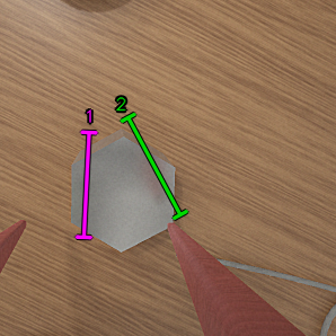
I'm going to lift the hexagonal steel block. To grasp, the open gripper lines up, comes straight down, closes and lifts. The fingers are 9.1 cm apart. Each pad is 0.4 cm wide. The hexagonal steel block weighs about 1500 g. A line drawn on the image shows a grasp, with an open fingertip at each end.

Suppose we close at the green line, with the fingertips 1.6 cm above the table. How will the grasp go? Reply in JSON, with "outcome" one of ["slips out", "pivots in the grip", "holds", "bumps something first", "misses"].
{"outcome": "slips out"}
